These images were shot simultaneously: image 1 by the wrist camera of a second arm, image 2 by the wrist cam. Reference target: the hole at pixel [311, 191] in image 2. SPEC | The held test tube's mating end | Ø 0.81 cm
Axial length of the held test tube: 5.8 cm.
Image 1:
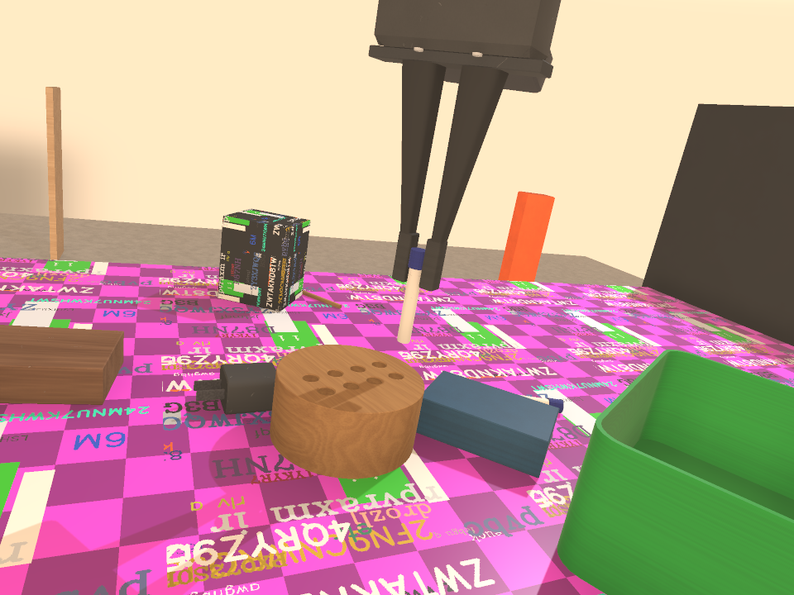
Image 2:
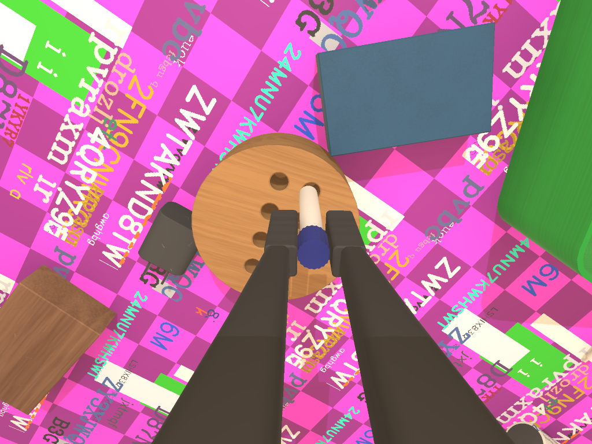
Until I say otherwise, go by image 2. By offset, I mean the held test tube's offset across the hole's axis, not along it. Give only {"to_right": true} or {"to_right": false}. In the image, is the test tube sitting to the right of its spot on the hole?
{"to_right": false}
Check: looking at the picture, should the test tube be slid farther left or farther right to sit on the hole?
Farther right
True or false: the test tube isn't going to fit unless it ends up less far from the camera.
False
